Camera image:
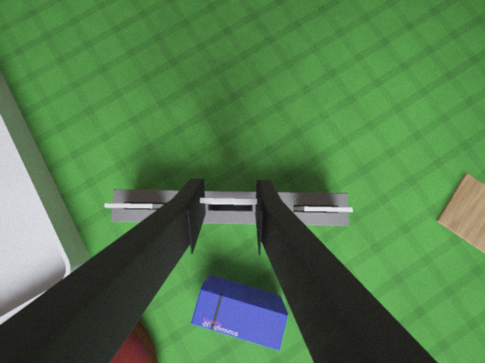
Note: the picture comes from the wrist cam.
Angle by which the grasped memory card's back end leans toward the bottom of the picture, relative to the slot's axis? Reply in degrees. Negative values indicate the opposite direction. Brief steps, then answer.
Leading end at (232, 202)
30 mm back along its center line: (228, 200)
If it were straight, that would be at (228, 200)
The difference has a component of 0.0 px toward the top of the picture
At about 2.36 px/mm, that's 0.0 / 2.36 = 0.0 mm
Its back end leans asin(0.0 / 30) = 0° that way
=> 0
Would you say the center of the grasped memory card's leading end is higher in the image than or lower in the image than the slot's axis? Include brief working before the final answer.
Leading end at (232, 202), slot at (230, 207)
Gap along the axis ≈ 5.8 mm
Pushed straight in, it lands at (232, 202)
Its miss has a component of 4.7 px toward the top of the picture
Scale that way ≈ 1.71 px/mm
Offset = 4.7 / 1.71 = 2.7 mm
=> higher
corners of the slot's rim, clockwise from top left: (208, 203), (252, 204), (252, 211), (207, 210)
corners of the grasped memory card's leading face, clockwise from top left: (210, 200), (253, 200), (253, 204), (210, 203)
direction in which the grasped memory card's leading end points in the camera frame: [0.00, 0.12, 0.99]
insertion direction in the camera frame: [0.01, 0.12, 0.99]
